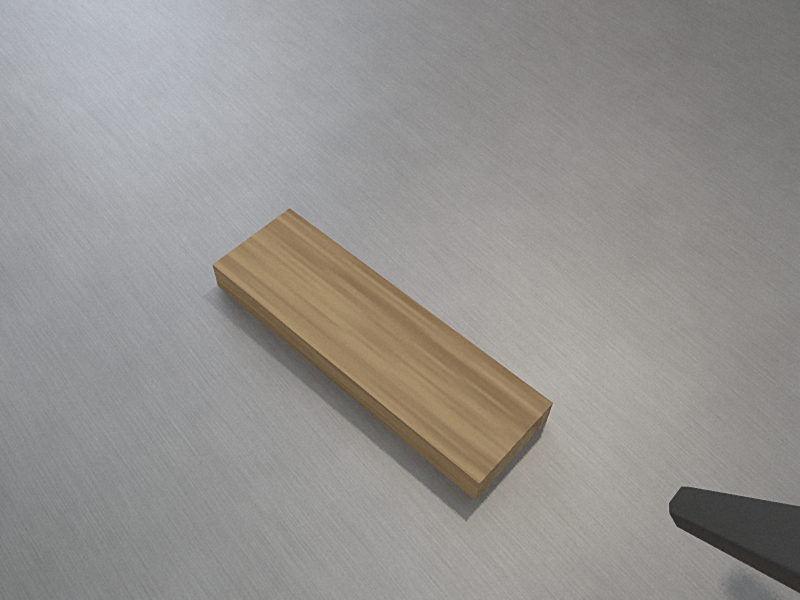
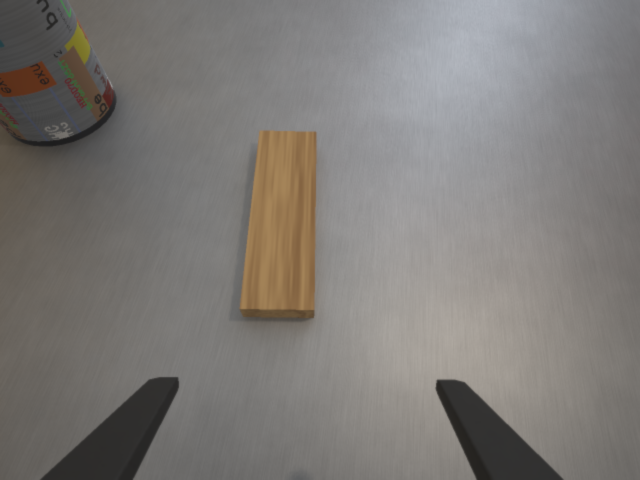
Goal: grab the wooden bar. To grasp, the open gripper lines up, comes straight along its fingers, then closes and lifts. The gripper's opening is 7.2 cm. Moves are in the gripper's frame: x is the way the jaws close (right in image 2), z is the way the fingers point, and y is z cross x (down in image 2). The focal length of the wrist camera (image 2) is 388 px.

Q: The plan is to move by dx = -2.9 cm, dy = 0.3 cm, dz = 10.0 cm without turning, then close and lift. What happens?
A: It's held firmly, and lifts cleanly.

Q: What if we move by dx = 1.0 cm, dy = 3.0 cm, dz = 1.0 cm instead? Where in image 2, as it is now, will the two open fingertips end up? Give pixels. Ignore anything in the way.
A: (225, 444) and (446, 445)

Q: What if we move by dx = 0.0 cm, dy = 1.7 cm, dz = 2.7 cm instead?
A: (207, 376) and (408, 378)
